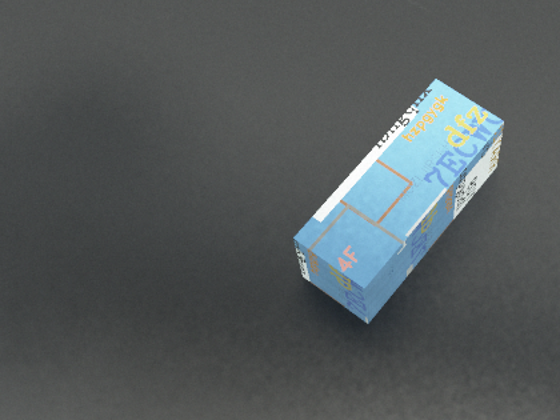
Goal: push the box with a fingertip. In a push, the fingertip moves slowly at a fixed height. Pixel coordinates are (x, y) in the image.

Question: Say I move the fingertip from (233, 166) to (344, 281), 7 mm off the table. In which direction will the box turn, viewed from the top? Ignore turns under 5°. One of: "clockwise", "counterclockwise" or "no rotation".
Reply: counterclockwise
